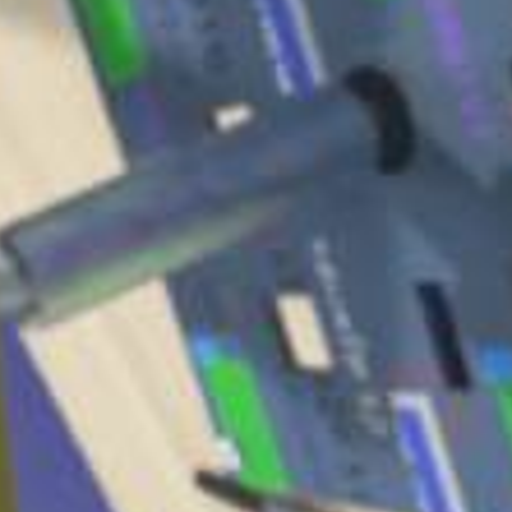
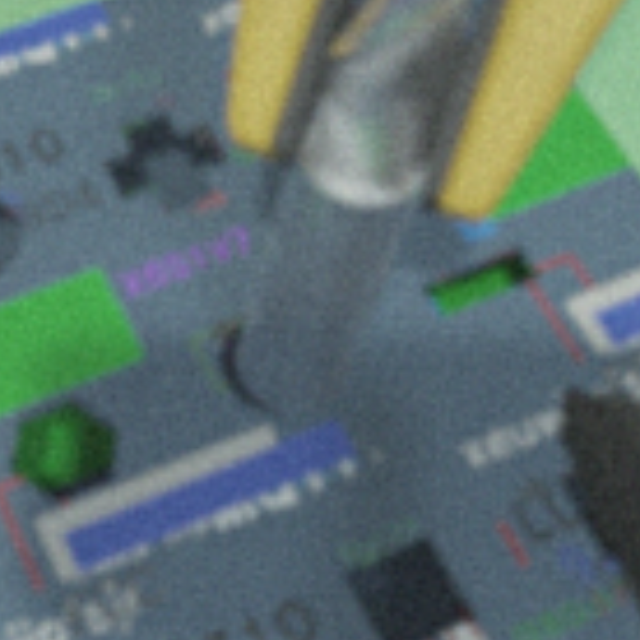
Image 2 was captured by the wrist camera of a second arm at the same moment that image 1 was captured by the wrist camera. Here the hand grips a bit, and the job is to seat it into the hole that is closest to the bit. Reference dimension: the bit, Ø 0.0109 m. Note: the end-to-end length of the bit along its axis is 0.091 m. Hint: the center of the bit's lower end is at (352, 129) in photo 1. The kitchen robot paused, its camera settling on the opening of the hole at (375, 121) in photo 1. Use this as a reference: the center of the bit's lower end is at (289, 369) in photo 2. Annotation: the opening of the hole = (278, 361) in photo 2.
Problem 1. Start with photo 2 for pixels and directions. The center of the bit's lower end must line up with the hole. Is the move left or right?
left

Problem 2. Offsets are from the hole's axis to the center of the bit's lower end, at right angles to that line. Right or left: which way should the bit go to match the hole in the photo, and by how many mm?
Left, 1.2 mm

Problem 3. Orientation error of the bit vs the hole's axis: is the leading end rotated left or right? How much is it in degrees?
left, 4°

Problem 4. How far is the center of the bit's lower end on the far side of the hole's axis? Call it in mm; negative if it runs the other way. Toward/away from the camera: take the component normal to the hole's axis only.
-1.5

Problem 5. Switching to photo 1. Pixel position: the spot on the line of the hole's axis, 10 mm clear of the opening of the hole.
(295, 152)

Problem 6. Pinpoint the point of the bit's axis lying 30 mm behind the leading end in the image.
(101, 242)

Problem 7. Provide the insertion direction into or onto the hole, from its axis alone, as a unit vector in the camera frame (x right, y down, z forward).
[0.89, -0.36, 0.30]

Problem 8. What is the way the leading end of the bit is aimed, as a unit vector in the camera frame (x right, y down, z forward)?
[0.88, -0.40, 0.24]

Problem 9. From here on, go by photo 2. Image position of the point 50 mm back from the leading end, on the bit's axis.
(390, 70)

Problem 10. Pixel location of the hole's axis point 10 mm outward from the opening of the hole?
(287, 312)

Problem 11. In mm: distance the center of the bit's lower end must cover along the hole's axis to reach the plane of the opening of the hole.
1.6 mm

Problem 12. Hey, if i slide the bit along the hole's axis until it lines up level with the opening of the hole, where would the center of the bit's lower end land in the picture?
(287, 376)

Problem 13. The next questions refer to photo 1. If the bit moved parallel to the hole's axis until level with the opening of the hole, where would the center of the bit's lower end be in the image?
(364, 124)
